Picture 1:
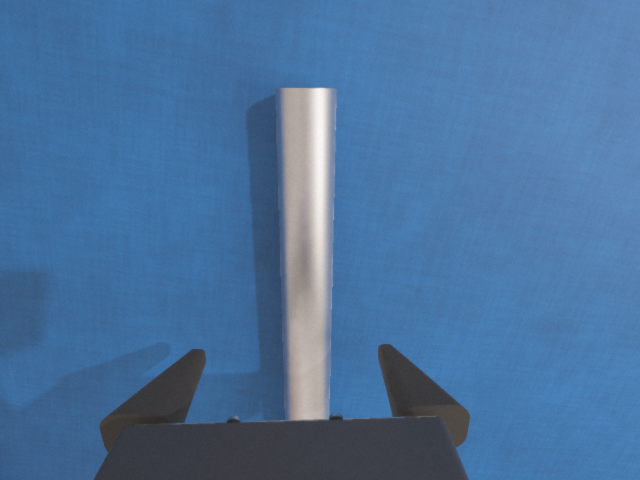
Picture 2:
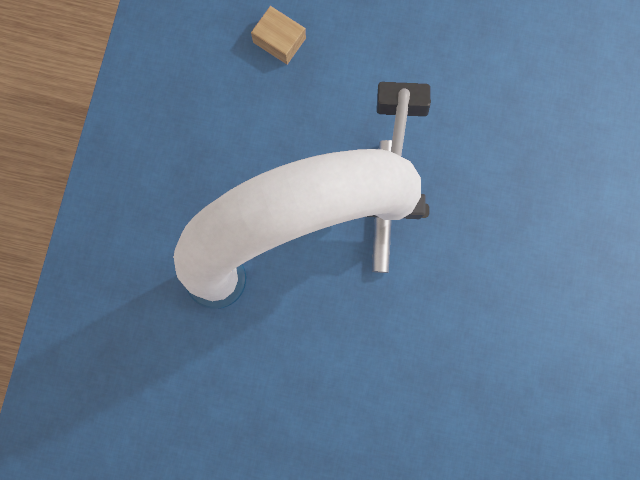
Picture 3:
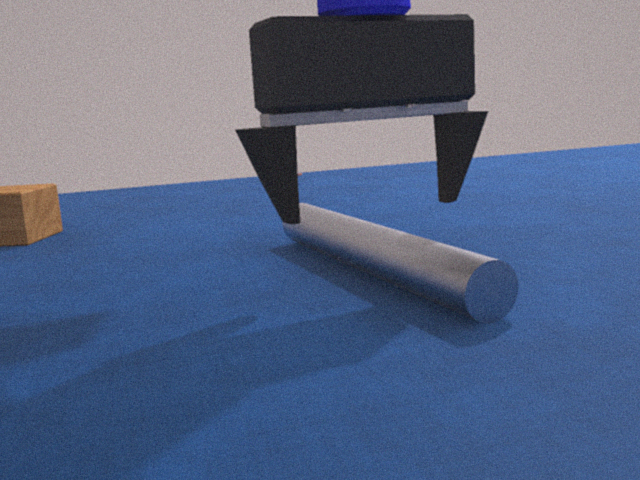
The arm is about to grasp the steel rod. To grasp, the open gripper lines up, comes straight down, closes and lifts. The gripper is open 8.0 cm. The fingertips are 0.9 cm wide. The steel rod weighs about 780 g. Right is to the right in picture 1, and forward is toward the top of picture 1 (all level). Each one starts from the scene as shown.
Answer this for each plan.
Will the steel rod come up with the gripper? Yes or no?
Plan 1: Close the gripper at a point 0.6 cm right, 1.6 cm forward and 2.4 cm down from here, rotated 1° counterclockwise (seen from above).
Yes
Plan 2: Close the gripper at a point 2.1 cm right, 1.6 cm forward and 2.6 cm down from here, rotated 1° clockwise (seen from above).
Yes
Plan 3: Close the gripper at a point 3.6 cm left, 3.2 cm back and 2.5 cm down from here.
No
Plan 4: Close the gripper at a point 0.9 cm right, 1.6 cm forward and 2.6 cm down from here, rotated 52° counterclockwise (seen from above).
No
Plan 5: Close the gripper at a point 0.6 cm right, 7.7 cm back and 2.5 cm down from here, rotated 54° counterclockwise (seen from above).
No
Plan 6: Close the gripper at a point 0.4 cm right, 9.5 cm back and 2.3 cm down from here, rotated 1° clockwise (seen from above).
No
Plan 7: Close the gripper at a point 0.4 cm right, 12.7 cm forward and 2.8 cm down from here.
No
